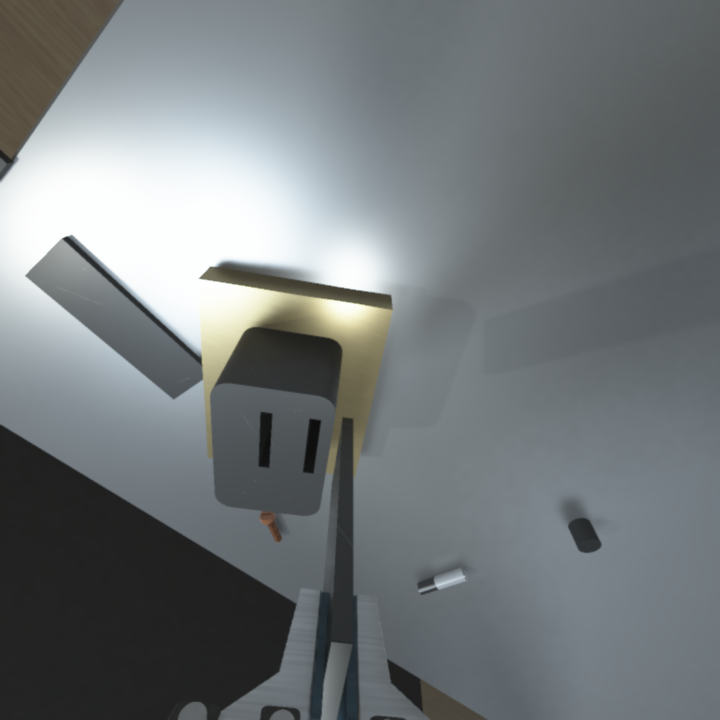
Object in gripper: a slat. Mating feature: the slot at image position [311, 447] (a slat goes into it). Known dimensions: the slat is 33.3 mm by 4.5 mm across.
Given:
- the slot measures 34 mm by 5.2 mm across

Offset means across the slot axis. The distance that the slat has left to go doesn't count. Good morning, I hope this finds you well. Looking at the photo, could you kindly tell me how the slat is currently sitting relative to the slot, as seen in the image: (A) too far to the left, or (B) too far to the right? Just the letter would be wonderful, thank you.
B
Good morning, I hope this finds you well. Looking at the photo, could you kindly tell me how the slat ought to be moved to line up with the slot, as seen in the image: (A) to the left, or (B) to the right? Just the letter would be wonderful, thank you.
A
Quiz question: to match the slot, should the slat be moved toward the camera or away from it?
Away from it
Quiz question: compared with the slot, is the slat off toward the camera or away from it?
Toward it
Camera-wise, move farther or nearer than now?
Farther
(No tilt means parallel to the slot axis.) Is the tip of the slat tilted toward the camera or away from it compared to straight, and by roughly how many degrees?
Away from the camera, 15°
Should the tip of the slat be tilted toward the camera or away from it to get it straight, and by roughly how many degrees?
Toward the camera, 15°
